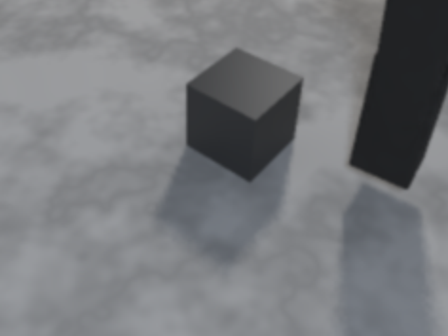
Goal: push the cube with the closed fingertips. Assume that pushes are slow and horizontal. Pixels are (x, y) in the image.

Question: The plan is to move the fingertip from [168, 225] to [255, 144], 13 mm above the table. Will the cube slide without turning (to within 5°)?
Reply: No
